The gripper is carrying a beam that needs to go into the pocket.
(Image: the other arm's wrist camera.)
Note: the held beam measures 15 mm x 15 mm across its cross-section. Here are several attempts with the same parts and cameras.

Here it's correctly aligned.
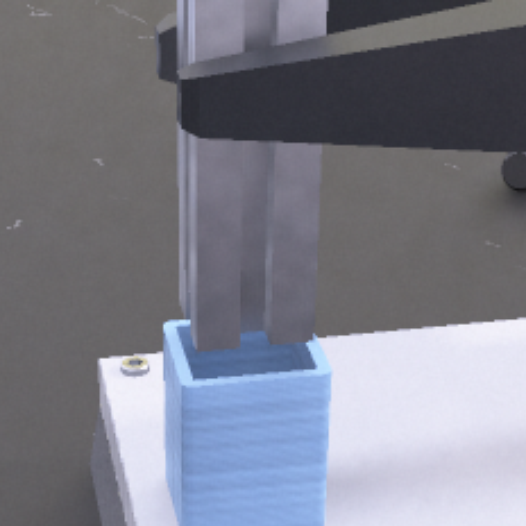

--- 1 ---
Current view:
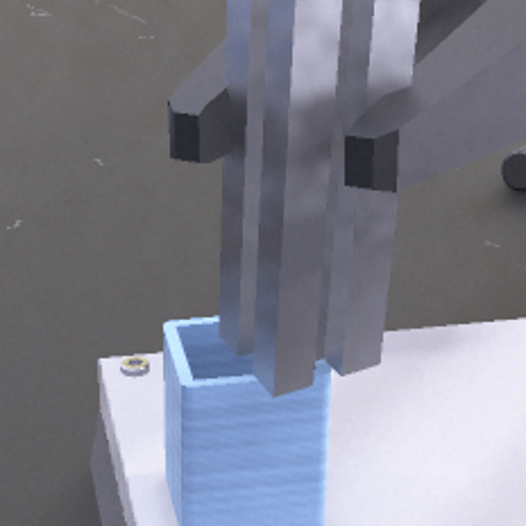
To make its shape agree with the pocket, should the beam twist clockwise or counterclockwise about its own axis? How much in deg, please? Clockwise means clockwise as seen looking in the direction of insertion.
18 degrees clockwise
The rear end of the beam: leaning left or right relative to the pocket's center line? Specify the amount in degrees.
1 degree right
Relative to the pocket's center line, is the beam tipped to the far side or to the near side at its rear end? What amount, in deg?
10 degrees to the near side
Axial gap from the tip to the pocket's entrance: 2.3 mm

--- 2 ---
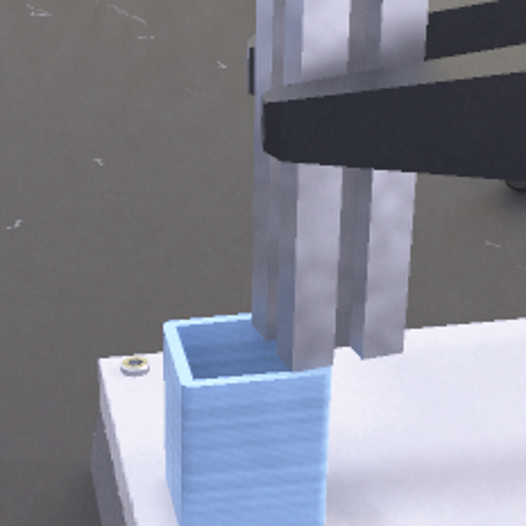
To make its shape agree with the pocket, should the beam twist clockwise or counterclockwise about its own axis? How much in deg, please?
10 degrees clockwise
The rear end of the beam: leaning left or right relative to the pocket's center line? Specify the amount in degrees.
0 degrees
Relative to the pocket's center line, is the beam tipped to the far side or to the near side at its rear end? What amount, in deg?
1 degree to the near side
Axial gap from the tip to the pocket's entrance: 0.2 mm

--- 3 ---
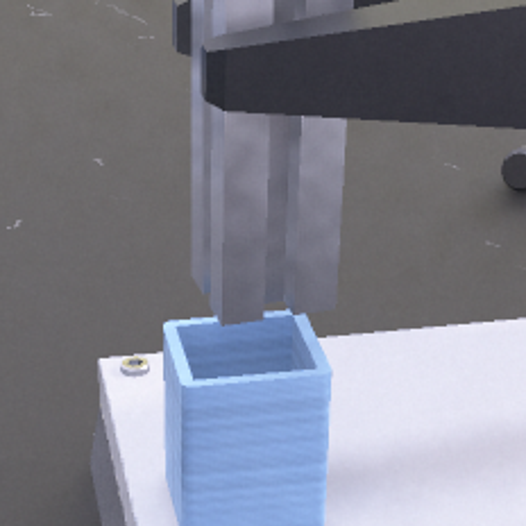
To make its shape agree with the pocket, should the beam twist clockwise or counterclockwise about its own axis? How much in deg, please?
6 degrees clockwise
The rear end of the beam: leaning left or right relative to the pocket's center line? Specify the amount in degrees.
0 degrees
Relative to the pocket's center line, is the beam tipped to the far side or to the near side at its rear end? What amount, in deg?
2 degrees to the near side
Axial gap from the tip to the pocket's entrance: 6.6 mm

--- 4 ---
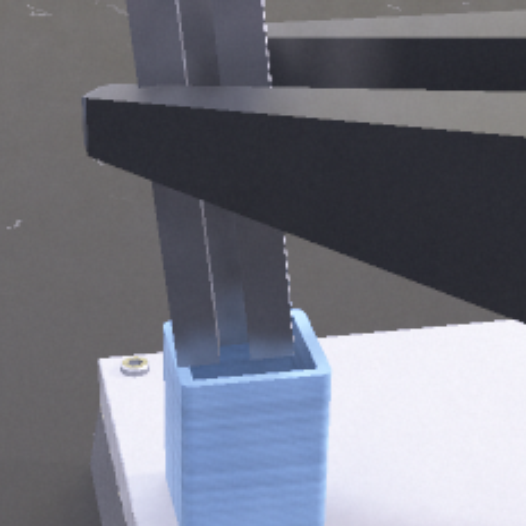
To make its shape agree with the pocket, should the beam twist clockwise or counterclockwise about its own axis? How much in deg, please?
10 degrees counterclockwise
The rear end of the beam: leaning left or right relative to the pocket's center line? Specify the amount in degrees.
6 degrees left
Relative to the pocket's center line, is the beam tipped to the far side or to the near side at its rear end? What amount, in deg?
5 degrees to the near side
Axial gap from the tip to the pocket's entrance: 1.5 mm

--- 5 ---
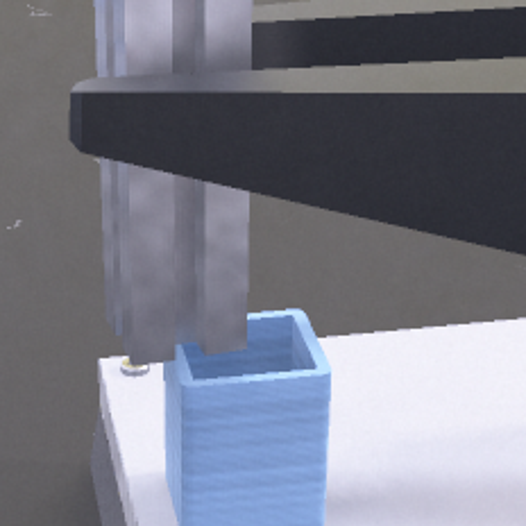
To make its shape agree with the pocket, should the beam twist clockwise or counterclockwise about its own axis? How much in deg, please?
8 degrees clockwise
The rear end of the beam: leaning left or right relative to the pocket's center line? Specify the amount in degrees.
0 degrees
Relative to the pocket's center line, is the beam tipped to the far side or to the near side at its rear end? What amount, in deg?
0 degrees
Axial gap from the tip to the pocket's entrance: 2.9 mm

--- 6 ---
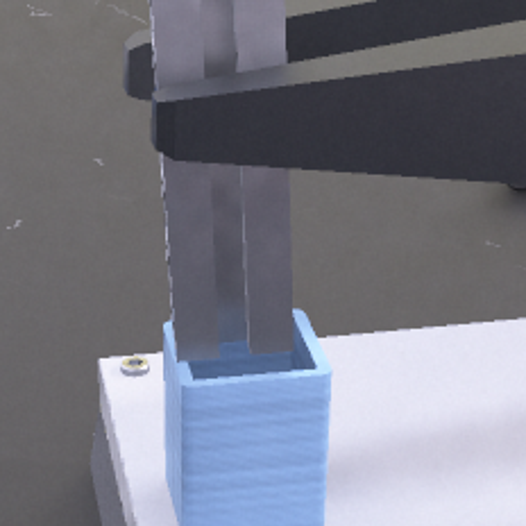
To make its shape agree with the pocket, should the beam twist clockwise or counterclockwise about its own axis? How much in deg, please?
5 degrees counterclockwise
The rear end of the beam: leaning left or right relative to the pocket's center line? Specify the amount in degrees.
3 degrees left
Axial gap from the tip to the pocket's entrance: 2.0 mm

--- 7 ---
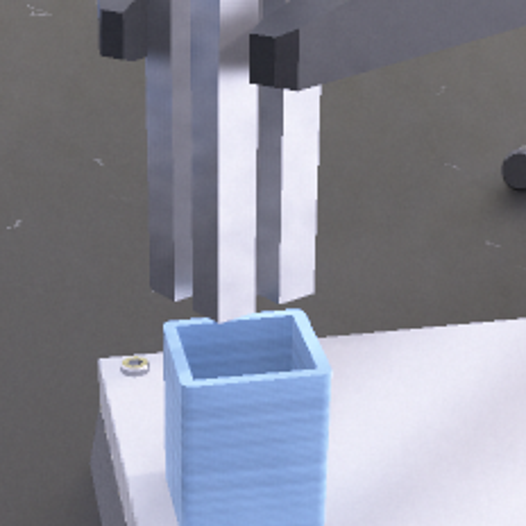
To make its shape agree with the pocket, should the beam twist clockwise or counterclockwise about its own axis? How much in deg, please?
27 degrees clockwise
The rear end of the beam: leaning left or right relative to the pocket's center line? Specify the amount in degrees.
0 degrees
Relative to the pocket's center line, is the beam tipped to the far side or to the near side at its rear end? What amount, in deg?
3 degrees to the far side
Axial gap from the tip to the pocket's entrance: 8.3 mm
